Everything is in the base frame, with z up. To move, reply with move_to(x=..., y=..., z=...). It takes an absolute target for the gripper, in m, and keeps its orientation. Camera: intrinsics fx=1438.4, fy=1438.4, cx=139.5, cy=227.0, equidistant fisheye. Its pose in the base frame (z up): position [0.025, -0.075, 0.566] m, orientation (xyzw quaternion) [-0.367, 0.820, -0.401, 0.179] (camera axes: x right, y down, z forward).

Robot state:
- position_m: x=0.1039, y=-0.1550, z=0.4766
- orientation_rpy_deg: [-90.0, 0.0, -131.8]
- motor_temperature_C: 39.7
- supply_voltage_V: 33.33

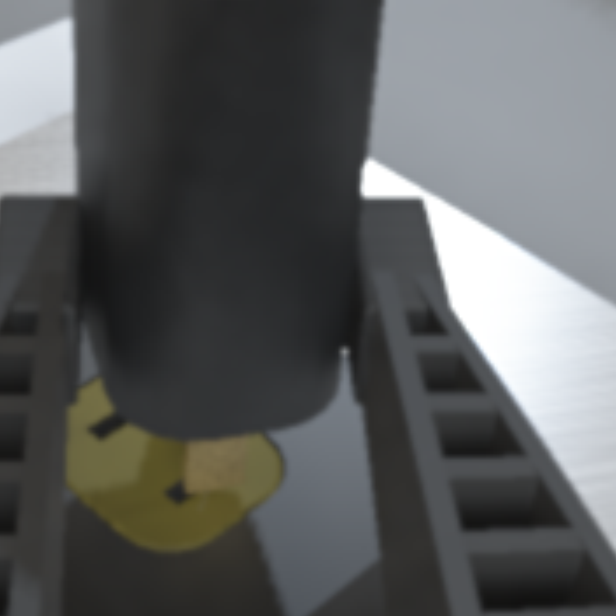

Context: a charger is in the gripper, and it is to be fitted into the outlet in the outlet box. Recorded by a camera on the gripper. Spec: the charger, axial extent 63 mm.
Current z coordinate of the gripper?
0.4766

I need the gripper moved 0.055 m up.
move_to(x=0.1039, y=-0.1550, z=0.5316)
